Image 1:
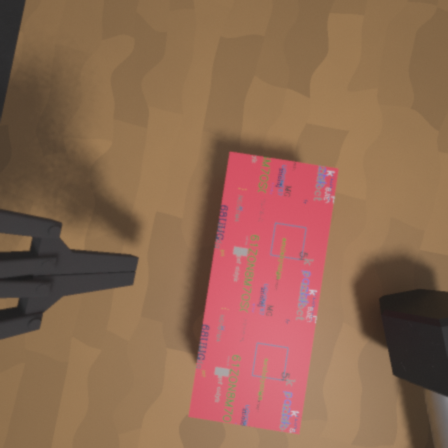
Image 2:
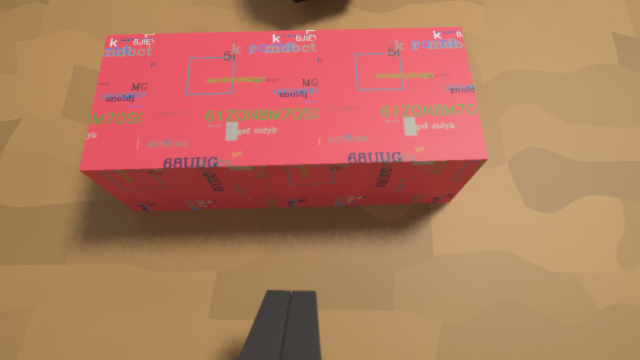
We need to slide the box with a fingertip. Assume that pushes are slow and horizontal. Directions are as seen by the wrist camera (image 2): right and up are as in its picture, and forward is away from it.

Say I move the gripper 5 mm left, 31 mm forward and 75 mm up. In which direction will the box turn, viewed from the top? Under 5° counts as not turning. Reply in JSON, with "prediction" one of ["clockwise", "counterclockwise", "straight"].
{"prediction": "straight"}
